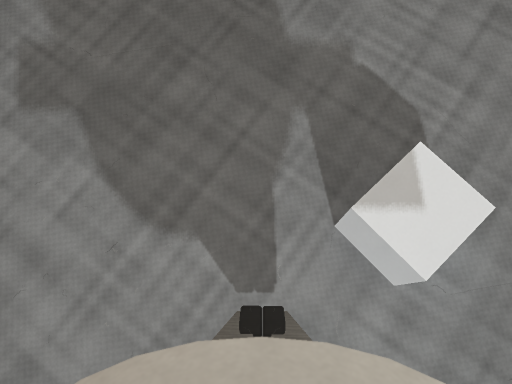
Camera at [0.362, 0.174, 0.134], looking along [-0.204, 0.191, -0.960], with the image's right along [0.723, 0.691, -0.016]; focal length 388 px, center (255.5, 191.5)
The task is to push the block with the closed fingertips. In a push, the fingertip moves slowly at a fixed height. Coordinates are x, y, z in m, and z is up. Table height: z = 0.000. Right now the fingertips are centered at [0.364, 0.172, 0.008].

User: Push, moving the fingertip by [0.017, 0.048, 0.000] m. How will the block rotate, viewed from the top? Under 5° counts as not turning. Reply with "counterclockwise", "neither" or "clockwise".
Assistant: counterclockwise
